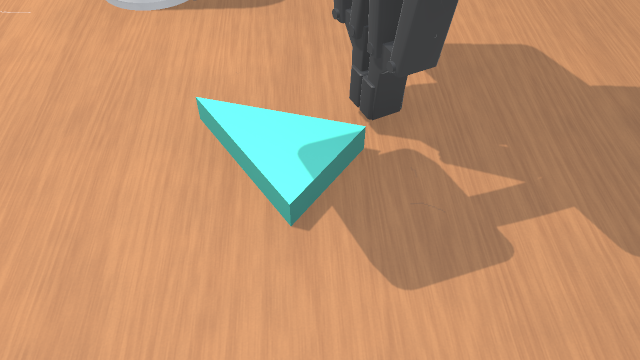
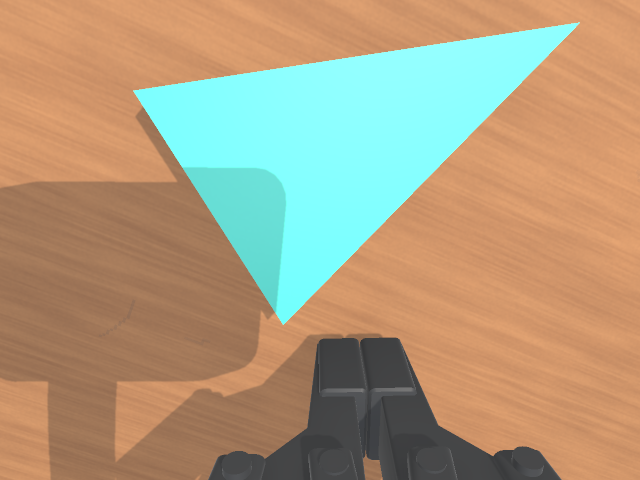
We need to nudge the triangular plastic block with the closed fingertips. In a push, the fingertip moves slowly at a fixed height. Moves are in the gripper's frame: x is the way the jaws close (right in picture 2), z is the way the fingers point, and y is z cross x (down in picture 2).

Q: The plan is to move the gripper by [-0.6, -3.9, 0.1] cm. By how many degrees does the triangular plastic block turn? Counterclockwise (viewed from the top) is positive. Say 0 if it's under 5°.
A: -25
